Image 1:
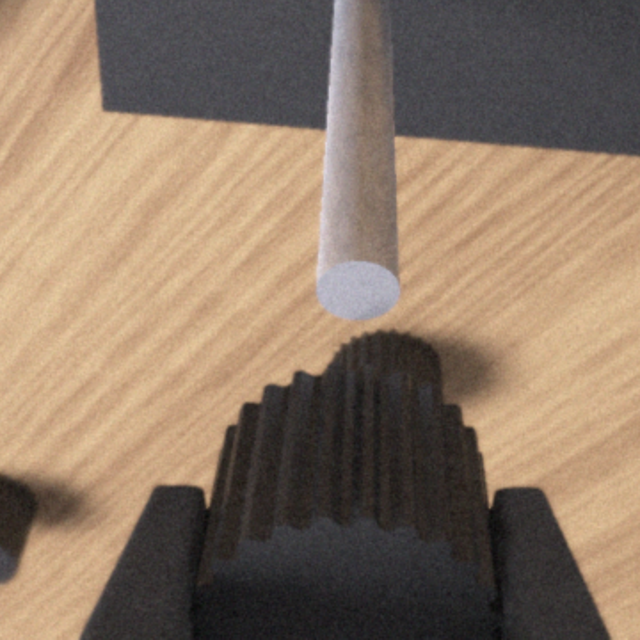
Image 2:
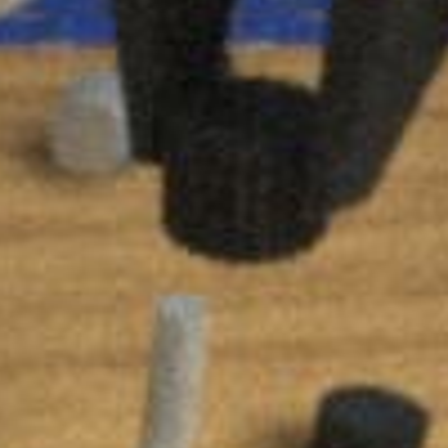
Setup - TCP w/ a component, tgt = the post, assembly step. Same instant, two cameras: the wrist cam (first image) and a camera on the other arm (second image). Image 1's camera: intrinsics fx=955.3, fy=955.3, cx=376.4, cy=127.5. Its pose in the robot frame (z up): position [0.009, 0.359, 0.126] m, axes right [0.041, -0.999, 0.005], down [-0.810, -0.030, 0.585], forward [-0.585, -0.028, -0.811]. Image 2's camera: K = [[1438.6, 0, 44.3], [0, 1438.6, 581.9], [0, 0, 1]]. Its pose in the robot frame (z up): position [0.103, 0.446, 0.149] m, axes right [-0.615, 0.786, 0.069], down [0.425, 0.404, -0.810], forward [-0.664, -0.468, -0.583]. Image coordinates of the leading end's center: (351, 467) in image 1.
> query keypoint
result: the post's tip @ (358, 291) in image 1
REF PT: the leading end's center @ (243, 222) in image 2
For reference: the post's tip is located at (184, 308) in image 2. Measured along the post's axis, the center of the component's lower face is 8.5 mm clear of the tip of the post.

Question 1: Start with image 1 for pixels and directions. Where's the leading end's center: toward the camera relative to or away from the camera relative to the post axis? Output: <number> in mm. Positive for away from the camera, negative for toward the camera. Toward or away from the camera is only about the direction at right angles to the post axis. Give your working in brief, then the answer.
Image 1: leading end at (351, 467), post at (358, 291)
Image 2: leading end at (243, 222), post at (184, 308)
Let g be the gap along the axis, d the offset away from image 1's camera, and s the offset to the right in image 1
s ≈ -0.3 mm
In image 1 it looks 14.7 mm out along the axis: 0.71 g + 0.7 d = 14.7
In image 2 it looks 12.1 mm out along the axis: 0.91 g + 0.36 d + 0.2 s = 12.1
Solving: g = 8.4 mm, d = 12.4 mm
=> 12.4

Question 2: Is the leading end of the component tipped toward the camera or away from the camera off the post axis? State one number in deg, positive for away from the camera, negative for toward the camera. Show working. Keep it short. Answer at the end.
If it were straight, the component would be seen about 55° from end-on
It's seen about 45° from end-on
Its rear end leans 55 - 45 = 10° toward the camera, so its leading end points away from the camera
=> 10

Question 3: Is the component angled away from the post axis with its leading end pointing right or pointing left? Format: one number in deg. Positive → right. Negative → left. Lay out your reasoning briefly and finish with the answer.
Leading end at (351, 467)
10 mm back along its center line: (348, 567)
If it were straight, that would be at (349, 582)
The difference has a component of 1.3 px left
At about 13.19 px/mm, that's 1.3 / 13.19 = 0.1 mm
Its rear end leans asin(0.1 / 10) = 1° that way, so its leading end points right
=> 1
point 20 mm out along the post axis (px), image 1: (354, 505)
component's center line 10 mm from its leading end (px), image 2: (248, 152)
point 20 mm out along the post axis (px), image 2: (204, 158)
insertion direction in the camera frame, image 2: [-0.07, 0.81, 0.58]
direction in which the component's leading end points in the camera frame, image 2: [0.03, 0.72, 0.70]
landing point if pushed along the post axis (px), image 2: (234, 281)
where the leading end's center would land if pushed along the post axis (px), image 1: (352, 386)

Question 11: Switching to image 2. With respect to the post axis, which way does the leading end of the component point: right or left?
right

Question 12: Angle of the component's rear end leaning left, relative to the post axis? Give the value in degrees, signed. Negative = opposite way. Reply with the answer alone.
4
